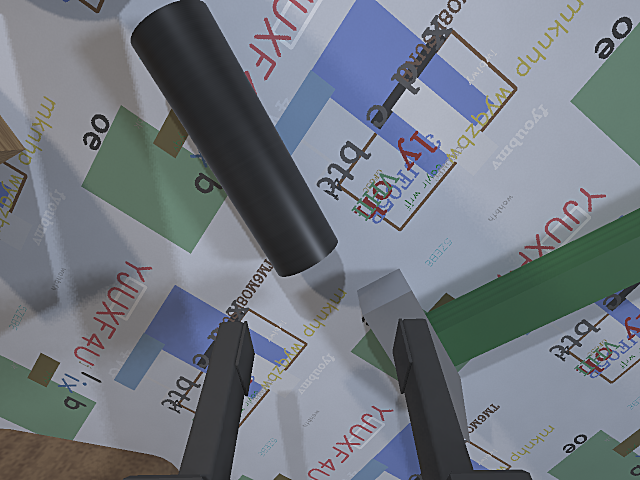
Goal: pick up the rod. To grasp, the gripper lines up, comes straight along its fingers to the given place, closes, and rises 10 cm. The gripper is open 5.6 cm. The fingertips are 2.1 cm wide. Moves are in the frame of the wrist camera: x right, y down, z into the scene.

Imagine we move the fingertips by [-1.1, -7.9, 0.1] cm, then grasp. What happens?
A finger hits the rod on the way in.

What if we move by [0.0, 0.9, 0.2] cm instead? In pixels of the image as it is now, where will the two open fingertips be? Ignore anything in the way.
[252, 359] and [394, 357]

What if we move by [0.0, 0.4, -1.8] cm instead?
[240, 365] and [407, 362]

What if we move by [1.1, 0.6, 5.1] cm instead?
[291, 320] and [394, 319]

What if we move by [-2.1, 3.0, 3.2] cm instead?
[220, 380] and [336, 378]
